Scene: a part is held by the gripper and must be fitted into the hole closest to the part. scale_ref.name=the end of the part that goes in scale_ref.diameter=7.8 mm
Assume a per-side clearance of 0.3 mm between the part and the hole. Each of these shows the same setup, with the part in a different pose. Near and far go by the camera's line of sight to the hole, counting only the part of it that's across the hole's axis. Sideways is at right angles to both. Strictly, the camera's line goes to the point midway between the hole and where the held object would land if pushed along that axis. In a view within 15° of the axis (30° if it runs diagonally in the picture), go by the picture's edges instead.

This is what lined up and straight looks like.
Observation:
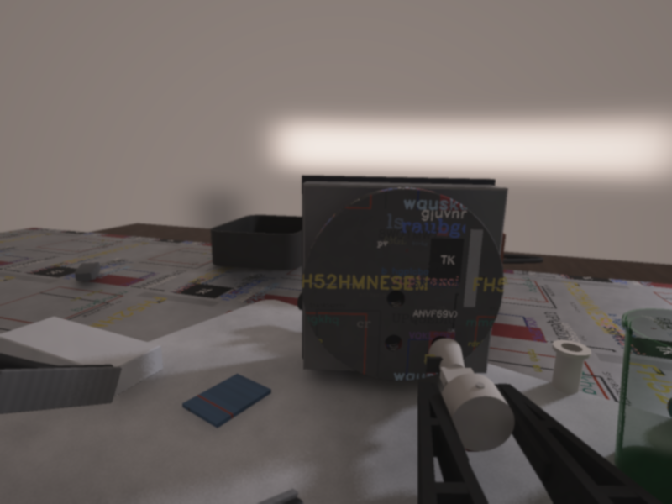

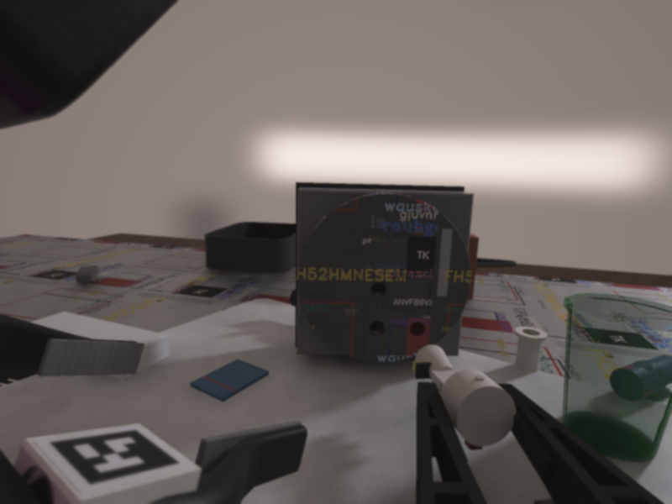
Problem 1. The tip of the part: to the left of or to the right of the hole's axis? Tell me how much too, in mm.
Left, 3.0 mm
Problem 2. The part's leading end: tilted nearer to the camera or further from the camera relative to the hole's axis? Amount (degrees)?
Further, 1 degree
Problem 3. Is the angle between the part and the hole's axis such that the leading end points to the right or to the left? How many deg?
Left, 9 degrees
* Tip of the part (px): (424, 354)
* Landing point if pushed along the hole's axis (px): (411, 329)

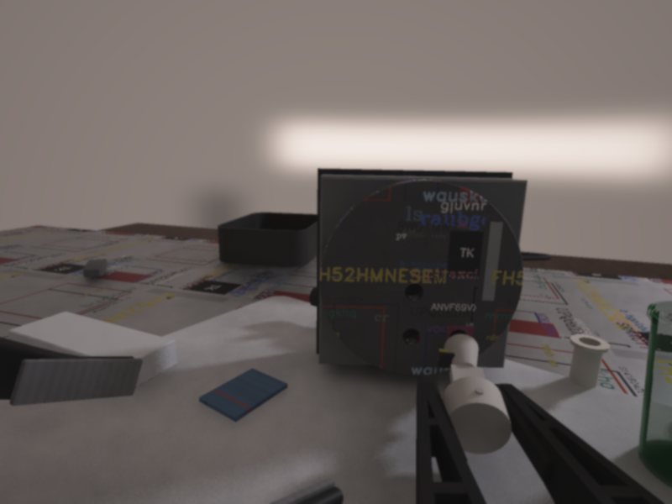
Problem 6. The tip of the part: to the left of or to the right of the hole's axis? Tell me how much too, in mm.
Left, 0.1 mm
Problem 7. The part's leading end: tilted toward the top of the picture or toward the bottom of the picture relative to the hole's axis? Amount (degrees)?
Up, 5 degrees
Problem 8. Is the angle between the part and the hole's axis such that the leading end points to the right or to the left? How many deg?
Right, 9 degrees
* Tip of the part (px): (459, 340)
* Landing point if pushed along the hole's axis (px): (458, 338)

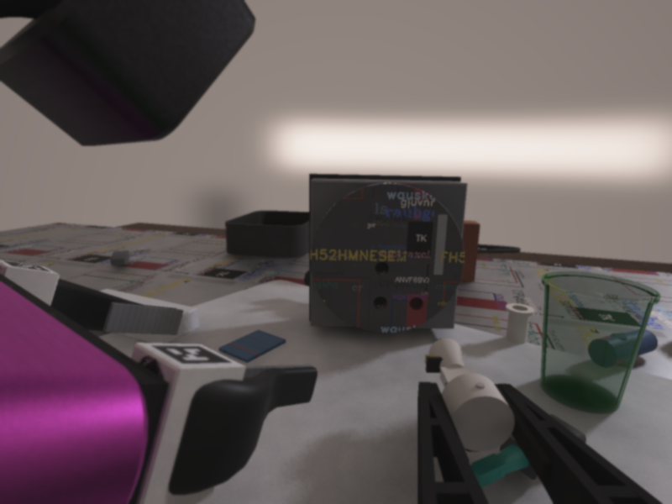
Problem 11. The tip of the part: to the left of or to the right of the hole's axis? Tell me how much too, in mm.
Right, 1.3 mm
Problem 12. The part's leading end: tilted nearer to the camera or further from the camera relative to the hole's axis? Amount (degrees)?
0 degrees
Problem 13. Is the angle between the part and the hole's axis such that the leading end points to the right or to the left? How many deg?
0 degrees
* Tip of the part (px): (441, 345)
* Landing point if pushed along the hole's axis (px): (417, 302)

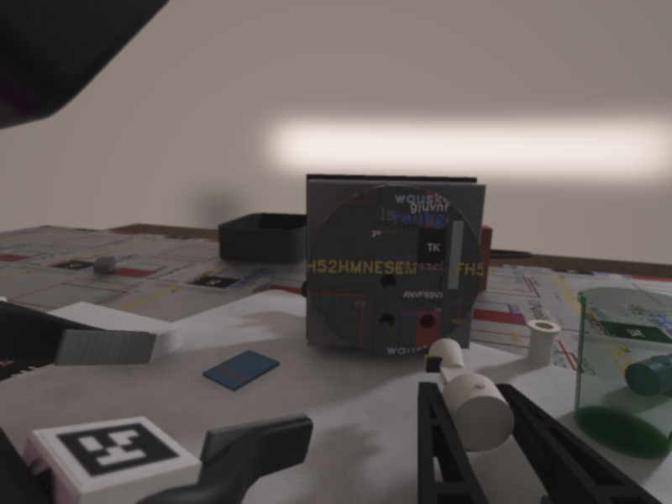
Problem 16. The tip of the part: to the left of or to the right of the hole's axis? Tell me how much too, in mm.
Right, 0.2 mm
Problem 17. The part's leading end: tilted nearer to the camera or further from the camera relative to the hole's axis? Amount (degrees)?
0 degrees
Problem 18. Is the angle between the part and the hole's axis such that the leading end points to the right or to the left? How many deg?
0 degrees
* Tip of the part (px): (441, 346)
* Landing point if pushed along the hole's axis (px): (427, 321)

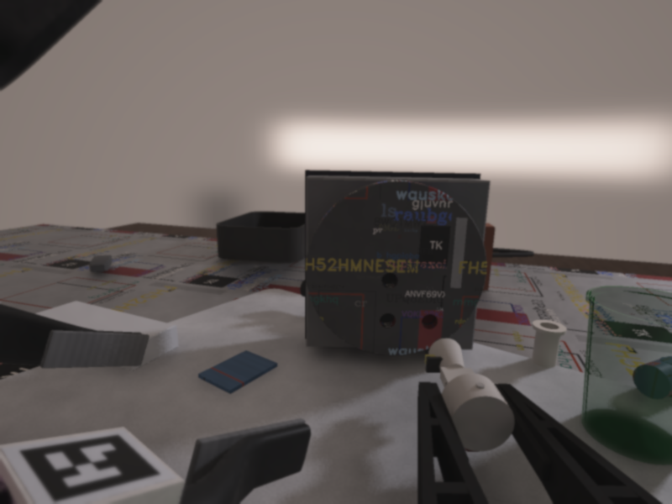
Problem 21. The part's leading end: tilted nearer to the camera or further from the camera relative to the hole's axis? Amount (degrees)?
0 degrees
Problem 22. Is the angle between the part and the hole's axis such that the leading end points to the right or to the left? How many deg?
0 degrees
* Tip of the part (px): (441, 345)
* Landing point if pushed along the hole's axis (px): (430, 325)

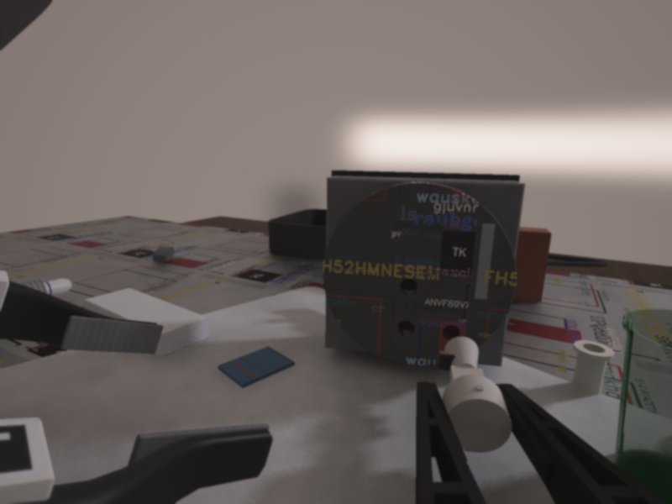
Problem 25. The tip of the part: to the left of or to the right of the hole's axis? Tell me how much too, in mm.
Right, 2.7 mm
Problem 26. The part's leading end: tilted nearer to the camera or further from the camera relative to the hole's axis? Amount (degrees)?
Nearer, 2 degrees
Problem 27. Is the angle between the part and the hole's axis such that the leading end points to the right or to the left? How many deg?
0 degrees
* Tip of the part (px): (459, 343)
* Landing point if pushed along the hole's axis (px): (457, 333)
